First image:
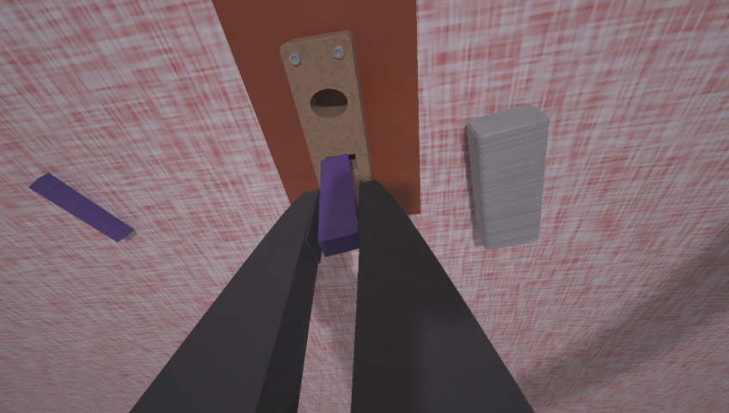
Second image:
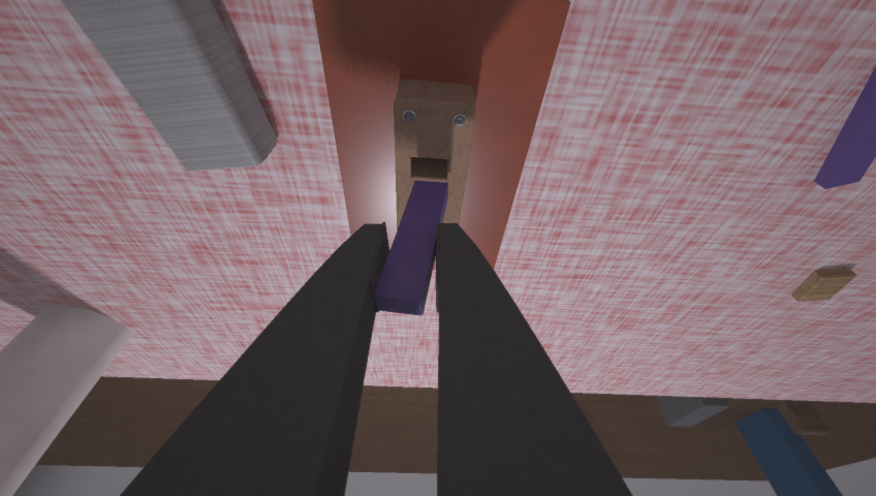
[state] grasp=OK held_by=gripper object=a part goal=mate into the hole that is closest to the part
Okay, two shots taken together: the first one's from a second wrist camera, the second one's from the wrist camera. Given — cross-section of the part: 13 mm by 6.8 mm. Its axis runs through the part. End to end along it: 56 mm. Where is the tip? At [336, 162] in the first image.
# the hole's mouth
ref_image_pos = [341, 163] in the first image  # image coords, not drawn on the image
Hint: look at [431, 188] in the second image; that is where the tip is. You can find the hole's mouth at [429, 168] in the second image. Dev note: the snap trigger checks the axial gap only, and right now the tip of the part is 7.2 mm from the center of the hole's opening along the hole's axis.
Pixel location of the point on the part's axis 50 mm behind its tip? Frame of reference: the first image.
[340, 232]
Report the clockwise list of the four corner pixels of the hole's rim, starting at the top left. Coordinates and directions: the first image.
[325, 157], [354, 154], [357, 169], [329, 172]
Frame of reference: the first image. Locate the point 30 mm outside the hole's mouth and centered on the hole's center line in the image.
[335, 198]
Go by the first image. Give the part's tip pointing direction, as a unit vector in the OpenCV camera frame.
[-0.12, -0.58, 0.80]
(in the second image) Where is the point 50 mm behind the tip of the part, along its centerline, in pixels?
[403, 288]
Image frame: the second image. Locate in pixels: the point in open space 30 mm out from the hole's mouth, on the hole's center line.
[426, 216]
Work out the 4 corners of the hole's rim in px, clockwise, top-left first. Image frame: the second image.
[411, 157], [449, 160], [447, 179], [411, 176]
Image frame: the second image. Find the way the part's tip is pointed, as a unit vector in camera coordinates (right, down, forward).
[0.14, -0.69, 0.71]
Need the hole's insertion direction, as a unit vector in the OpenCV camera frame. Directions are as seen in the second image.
[0.01, -0.70, 0.71]
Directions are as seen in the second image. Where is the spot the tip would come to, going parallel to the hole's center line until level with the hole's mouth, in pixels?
[432, 178]
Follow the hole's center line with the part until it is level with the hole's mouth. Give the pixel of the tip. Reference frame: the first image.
[337, 155]
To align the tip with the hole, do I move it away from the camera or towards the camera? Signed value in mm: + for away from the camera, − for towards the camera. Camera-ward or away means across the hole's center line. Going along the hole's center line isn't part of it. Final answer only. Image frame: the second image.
-4.6
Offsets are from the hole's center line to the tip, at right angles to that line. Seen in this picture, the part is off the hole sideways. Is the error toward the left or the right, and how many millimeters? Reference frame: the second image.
Toward the right, 1.2 mm
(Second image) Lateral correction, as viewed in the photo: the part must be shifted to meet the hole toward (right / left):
Left
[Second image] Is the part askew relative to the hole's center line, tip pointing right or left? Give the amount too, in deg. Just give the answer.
right, 7.7°
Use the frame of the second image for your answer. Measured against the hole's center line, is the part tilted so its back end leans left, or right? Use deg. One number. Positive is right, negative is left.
-7.7
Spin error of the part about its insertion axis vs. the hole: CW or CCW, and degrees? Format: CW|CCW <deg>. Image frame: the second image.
CCW 4.8
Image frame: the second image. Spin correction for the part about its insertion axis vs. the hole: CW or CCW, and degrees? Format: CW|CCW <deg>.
CW 4.8
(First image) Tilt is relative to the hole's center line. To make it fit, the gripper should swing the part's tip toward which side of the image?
Right
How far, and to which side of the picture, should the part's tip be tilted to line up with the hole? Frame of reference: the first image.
7.1° to the right
